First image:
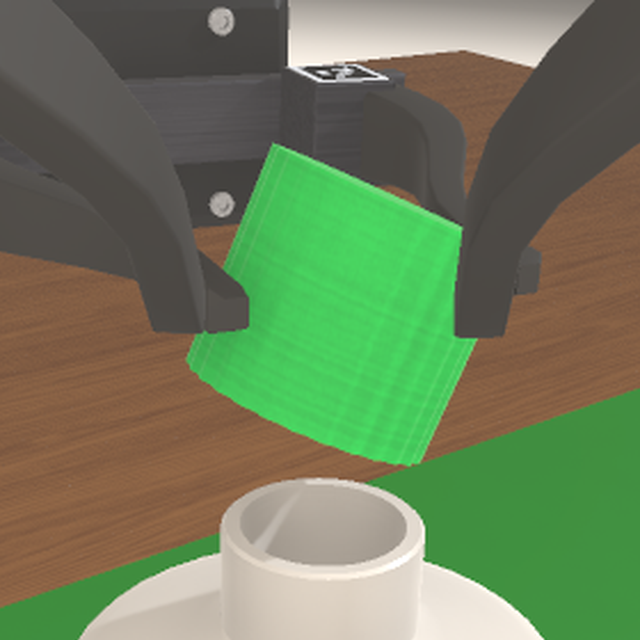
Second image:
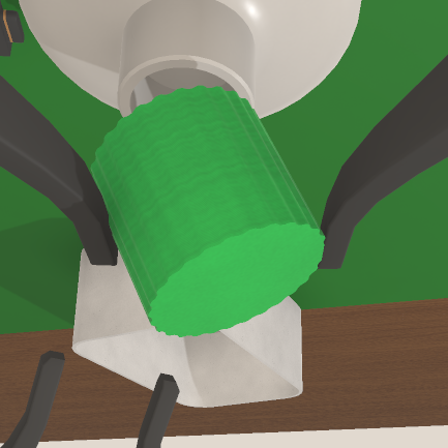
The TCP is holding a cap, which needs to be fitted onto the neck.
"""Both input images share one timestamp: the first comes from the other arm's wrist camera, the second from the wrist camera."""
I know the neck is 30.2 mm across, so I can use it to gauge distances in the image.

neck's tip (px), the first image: (323, 523)
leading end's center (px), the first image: (305, 408)
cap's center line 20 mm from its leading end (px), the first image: (361, 279)
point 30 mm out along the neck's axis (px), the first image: (331, 331)
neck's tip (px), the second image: (186, 109)
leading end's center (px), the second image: (176, 157)
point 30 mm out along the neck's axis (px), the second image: (181, 229)
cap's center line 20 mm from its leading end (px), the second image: (214, 235)
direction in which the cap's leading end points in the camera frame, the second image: [-0.40, -0.86, 0.31]
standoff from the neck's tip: 16.4 mm
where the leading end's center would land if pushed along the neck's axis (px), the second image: (179, 92)
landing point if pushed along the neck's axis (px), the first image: (302, 508)
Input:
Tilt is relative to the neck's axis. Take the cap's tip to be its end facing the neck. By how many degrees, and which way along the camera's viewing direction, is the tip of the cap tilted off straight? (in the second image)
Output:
5° away from the camera
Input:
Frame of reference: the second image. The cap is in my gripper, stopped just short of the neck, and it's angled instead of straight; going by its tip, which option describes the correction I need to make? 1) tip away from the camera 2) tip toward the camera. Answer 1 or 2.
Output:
2
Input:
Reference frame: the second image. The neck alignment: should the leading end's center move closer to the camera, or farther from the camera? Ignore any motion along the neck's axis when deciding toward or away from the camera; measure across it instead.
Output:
farther
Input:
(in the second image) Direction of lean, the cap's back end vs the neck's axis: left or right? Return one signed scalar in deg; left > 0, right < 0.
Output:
-24
